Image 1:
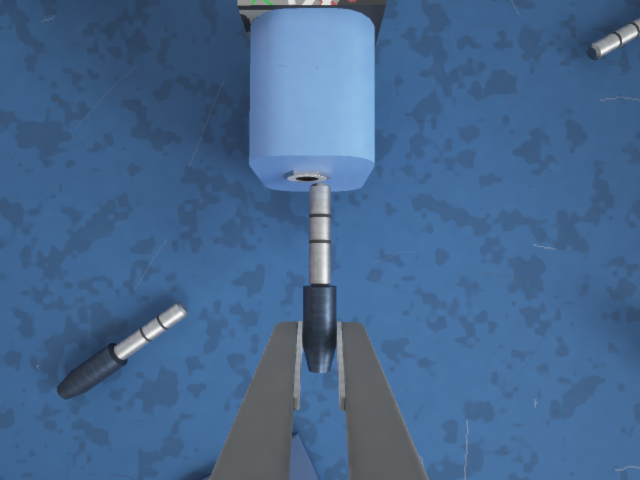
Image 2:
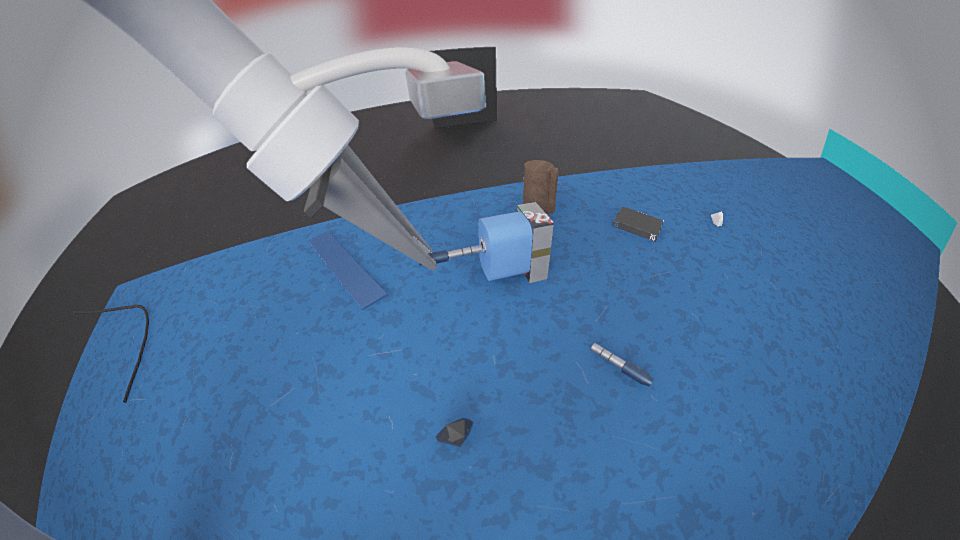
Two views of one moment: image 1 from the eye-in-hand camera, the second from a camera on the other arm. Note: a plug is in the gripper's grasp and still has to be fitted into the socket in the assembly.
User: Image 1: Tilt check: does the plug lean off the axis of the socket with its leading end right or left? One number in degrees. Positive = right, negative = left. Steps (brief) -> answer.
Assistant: Leading end at (320, 184)
50 mm back along its center line: (319, 355)
If it were straight, that would be at (319, 355)
The difference has a component of 0.0 px left
At about 3.44 px/mm, that's 0.0 / 3.44 = 0.0 mm
Its rear end leans asin(0.0 / 50) = 0° that way
Final answer: 0
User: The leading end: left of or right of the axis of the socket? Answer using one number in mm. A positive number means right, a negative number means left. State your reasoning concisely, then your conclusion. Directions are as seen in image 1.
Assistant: Leading end at (320, 184), socket at (307, 178)
Gap along the axis ≈ 1.7 mm
Pushed straight in, it lands at (320, 178)
Its miss has a component of 13.1 px right
Scale that way ≈ 3.38 px/mm
Offset = 13.1 / 3.38 = 3.9 mm
Final answer: 3.9
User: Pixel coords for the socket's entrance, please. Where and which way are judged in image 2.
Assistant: (482, 245)
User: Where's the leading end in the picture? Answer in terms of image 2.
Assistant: (481, 248)
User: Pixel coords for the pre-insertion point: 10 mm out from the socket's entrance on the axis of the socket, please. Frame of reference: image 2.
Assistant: (470, 247)
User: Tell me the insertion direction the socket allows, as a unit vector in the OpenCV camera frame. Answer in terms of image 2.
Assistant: [0.96, -0.21, 0.20]
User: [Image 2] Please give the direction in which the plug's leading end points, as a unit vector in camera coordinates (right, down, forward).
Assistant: [0.96, -0.21, 0.20]
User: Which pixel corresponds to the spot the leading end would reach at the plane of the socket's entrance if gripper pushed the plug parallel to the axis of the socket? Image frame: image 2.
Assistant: (483, 248)
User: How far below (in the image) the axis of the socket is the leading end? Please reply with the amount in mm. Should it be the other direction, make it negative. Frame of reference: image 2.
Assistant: 2.4
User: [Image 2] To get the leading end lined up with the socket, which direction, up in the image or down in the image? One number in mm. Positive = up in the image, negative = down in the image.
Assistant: 2.4
